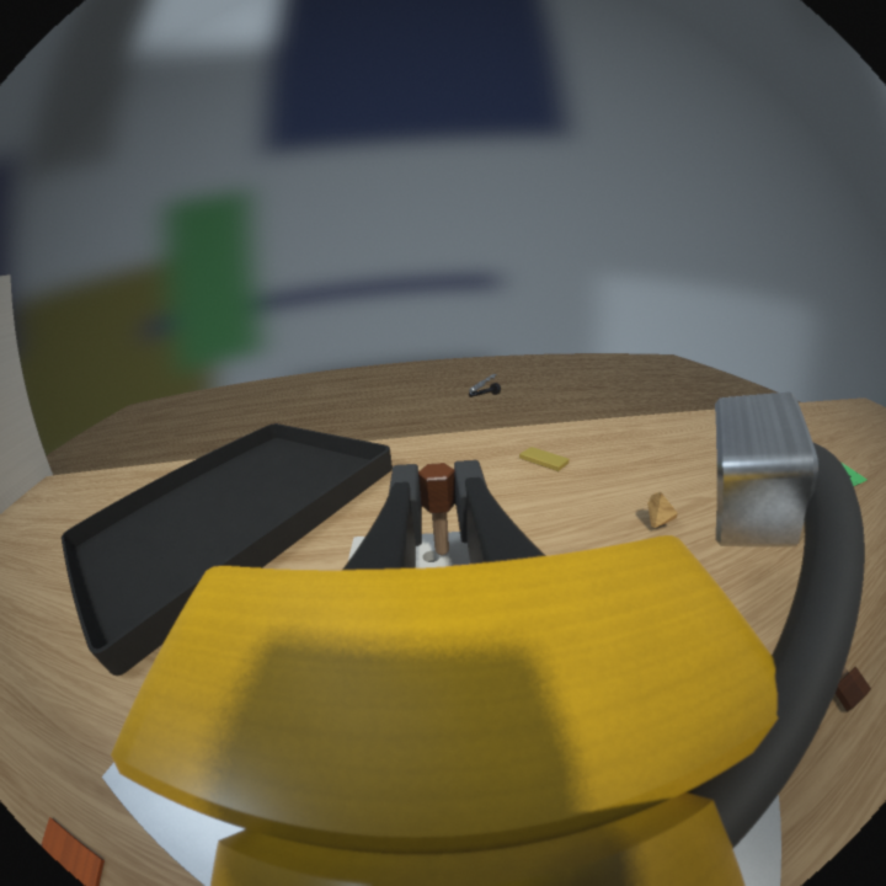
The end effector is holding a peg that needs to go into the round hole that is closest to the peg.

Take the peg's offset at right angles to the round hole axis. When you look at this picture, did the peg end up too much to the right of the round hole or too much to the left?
right
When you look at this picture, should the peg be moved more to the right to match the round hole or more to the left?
left
